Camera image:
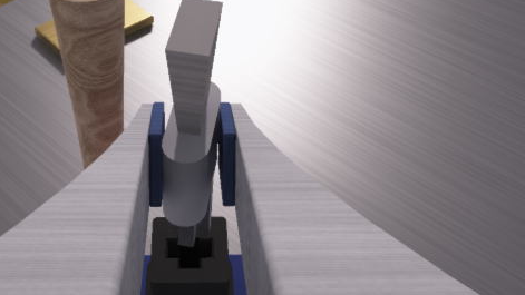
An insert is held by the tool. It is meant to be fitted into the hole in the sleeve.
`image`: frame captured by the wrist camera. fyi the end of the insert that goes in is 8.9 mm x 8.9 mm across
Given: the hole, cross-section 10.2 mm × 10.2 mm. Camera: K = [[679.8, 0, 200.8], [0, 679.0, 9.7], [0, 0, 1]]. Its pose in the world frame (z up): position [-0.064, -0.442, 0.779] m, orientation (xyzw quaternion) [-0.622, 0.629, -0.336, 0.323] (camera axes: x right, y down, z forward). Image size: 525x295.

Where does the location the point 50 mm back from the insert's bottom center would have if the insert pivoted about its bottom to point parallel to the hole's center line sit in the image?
(189, 52)
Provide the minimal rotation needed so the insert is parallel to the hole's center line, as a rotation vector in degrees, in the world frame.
[-1, 4, 0]
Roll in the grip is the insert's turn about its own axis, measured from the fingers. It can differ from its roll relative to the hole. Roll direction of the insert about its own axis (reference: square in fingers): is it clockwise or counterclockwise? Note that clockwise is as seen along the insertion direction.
clockwise
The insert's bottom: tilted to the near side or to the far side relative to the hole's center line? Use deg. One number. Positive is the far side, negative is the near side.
4
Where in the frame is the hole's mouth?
(189, 248)
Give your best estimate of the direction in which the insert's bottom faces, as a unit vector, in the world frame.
[0.07, 0.02, -1.00]
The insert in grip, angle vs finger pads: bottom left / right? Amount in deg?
left, 1°
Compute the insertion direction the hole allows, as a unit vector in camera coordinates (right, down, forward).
[-0.01, 0.82, 0.57]
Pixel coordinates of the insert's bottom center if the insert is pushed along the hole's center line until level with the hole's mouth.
(189, 247)
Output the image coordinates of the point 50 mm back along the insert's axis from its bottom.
(194, 66)
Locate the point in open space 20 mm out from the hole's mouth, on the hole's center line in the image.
(189, 188)
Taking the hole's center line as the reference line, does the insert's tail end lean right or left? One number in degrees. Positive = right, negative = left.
1
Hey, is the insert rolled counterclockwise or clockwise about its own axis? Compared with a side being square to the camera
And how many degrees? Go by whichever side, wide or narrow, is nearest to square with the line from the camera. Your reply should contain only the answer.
clockwise, 10°
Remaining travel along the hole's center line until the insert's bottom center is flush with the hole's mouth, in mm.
6.5 mm
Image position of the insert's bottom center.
(189, 229)
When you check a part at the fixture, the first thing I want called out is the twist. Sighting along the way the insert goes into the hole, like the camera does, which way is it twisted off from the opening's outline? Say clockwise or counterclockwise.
clockwise
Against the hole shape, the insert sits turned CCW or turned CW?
CW
